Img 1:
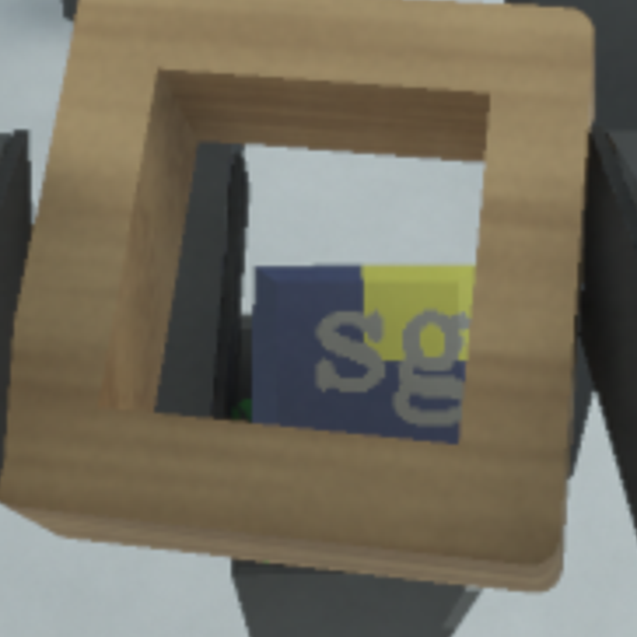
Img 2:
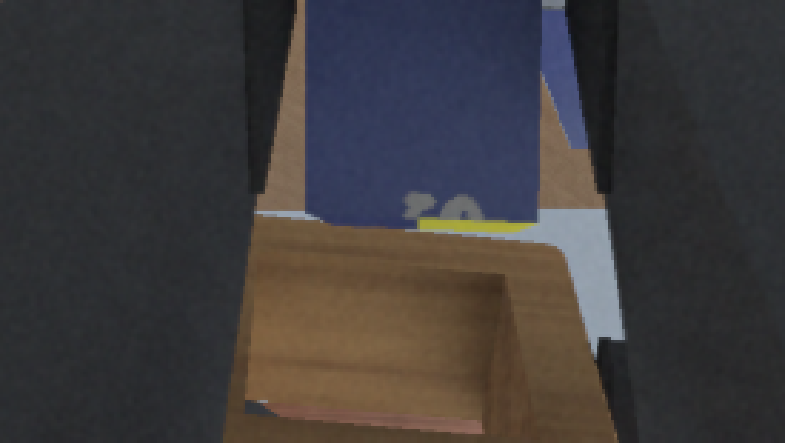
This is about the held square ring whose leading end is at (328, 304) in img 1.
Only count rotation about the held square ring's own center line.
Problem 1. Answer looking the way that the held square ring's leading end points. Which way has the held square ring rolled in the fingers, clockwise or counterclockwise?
Clockwise

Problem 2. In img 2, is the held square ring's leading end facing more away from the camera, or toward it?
Toward
